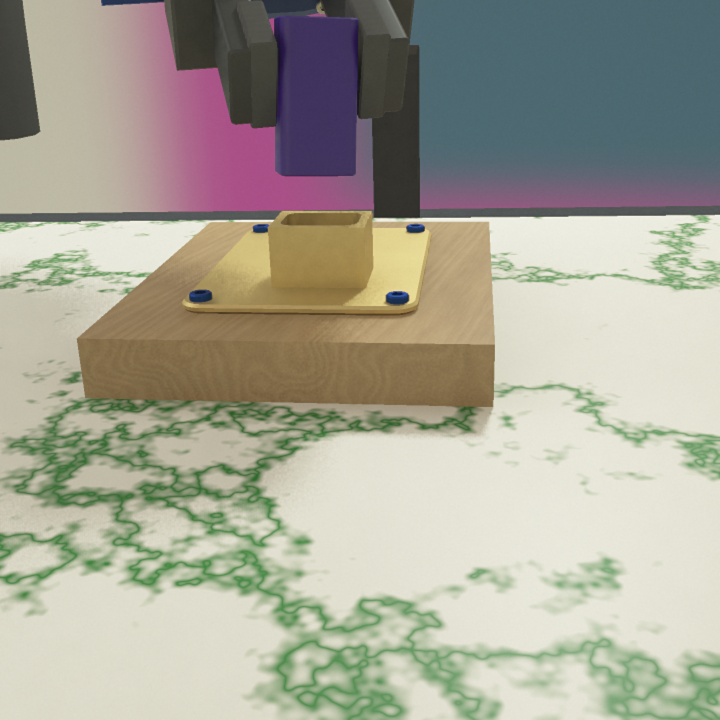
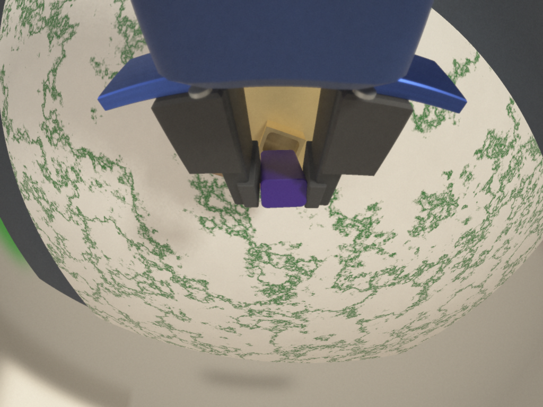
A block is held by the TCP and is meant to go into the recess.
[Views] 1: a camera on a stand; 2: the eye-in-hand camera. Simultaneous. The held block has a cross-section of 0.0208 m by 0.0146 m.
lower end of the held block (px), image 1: [315, 173]

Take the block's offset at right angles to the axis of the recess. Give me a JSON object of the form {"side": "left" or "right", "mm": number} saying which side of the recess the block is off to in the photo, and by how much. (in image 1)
{"side": "left", "mm": 1.2}

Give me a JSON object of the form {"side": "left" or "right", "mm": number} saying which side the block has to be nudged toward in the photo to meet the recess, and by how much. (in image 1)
{"side": "right", "mm": 1.2}

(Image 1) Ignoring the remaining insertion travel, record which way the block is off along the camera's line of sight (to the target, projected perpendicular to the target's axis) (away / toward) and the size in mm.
Toward, 4.3 mm

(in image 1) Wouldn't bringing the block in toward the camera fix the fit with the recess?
No
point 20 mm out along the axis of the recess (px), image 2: [281, 159]
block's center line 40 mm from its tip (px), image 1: [315, 19]
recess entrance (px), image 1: [321, 218]

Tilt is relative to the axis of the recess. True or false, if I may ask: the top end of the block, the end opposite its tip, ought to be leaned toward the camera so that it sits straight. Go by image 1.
True

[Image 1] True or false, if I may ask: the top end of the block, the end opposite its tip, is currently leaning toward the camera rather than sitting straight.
False
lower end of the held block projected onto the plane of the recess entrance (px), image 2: [277, 152]
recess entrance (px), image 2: [280, 147]
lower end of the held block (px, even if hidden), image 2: [278, 161]
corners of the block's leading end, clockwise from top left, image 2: [261, 151], [294, 150], [294, 171], [261, 172]
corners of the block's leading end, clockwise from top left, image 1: [275, 171], [345, 171], [356, 176], [283, 176]
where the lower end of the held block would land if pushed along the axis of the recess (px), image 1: [317, 222]

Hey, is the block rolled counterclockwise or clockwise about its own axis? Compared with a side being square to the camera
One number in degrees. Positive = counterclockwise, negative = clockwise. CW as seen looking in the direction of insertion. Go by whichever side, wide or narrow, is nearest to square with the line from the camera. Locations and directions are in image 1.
11
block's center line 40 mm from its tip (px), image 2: [284, 193]
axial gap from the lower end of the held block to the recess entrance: 13.6 mm
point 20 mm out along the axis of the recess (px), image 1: [318, 147]

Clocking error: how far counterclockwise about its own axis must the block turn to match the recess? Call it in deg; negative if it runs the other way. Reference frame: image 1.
-20

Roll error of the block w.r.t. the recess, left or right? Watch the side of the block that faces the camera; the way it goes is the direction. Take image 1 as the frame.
right

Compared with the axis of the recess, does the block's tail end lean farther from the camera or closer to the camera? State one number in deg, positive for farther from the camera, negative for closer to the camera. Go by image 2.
-4

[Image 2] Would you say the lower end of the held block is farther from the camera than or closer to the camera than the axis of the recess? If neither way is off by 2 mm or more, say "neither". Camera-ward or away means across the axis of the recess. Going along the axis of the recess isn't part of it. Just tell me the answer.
farther

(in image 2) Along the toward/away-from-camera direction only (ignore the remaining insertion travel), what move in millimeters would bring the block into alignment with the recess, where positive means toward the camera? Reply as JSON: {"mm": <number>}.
{"mm": 3.9}
